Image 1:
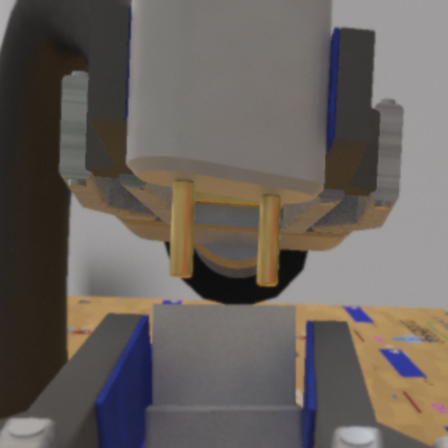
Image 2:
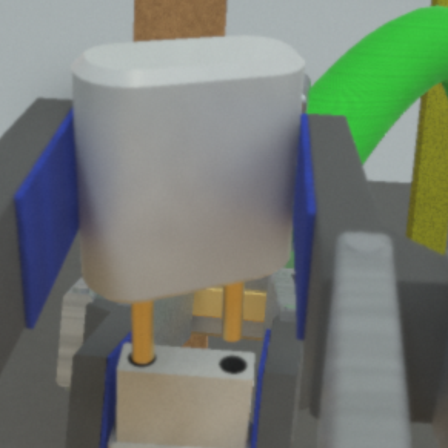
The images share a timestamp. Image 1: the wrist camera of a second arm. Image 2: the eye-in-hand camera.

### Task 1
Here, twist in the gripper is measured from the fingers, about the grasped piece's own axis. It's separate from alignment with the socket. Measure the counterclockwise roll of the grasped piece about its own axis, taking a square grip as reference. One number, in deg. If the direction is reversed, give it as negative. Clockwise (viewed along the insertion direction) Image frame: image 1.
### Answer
25
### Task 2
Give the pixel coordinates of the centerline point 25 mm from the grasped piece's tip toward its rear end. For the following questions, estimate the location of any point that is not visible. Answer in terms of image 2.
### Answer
[190, 241]
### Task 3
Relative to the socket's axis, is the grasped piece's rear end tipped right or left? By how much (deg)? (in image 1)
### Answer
2 degrees right
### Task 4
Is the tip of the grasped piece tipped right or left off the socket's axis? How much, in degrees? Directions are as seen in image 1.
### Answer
2 degrees left
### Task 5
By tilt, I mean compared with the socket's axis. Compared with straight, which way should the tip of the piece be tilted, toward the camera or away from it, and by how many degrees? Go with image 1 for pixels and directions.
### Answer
Toward the camera, 2°
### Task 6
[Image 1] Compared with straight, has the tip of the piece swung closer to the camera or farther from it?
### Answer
farther
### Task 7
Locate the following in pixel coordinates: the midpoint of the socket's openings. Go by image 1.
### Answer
[225, 306]
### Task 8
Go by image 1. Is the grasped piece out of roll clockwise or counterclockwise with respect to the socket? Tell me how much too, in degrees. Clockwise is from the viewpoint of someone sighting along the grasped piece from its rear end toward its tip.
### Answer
25 degrees counterclockwise
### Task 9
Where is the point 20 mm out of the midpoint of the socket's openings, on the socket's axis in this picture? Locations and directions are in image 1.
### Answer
[225, 205]
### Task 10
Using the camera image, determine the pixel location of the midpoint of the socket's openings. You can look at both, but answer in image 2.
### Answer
[187, 361]
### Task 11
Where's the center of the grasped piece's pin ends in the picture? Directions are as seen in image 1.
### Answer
[225, 281]
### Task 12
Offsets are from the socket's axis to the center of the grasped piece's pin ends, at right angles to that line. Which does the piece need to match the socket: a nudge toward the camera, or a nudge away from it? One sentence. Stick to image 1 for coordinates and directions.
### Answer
It needs a nudge toward the camera.
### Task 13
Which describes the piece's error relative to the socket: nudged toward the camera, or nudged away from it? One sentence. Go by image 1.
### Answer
It's nudged away from the camera.
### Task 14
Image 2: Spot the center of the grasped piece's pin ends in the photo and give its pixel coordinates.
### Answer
[188, 347]
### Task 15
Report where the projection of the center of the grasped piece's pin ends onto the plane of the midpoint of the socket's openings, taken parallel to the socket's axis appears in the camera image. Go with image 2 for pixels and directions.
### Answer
[187, 367]
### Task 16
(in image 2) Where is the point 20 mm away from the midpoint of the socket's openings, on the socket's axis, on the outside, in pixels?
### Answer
[193, 282]
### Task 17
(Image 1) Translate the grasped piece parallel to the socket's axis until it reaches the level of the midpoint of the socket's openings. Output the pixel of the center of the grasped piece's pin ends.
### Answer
[225, 306]
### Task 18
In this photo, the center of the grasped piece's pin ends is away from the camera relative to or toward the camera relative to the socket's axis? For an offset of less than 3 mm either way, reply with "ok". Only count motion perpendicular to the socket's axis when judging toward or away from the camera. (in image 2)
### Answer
ok
